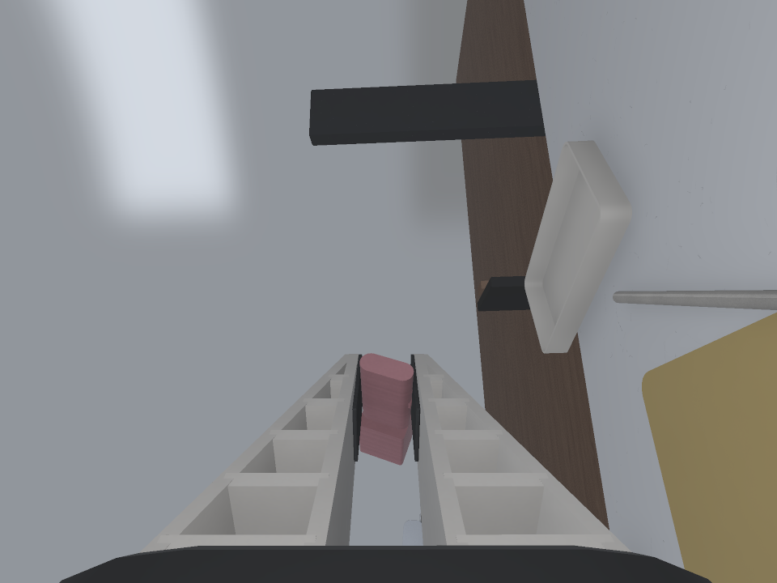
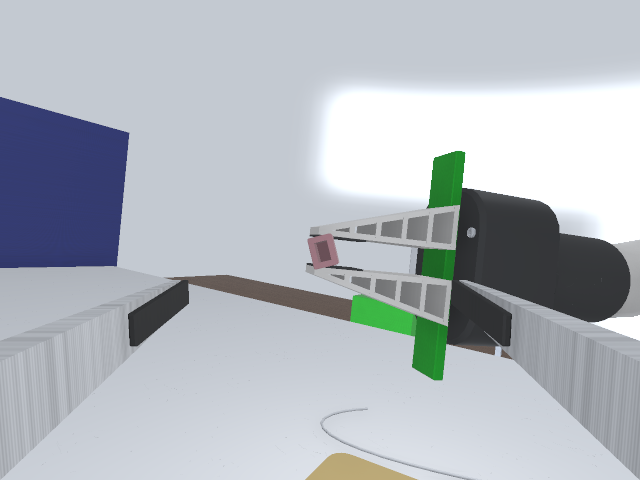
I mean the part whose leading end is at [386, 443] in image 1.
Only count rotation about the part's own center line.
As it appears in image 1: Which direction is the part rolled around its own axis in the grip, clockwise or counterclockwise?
Clockwise
